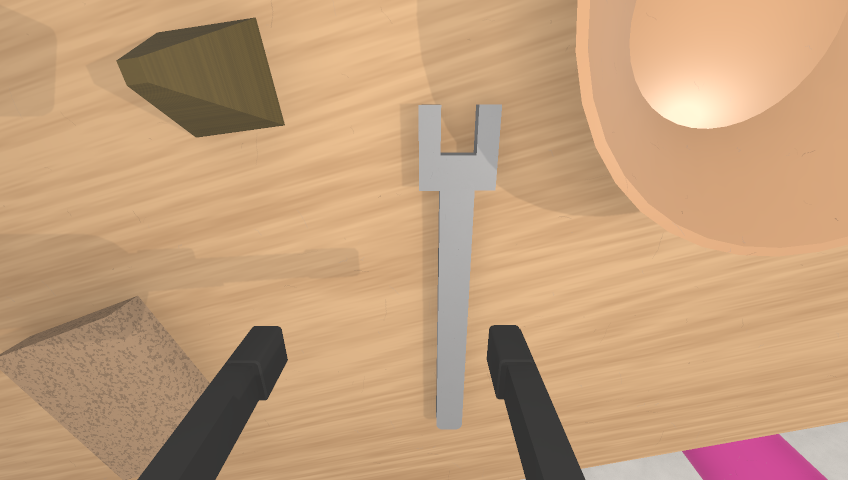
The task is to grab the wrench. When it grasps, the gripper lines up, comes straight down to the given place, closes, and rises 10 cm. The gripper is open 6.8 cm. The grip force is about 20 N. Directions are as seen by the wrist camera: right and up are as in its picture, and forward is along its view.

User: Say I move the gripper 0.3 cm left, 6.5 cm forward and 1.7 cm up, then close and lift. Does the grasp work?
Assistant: No

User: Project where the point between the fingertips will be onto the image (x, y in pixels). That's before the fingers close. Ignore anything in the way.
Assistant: (394, 274)
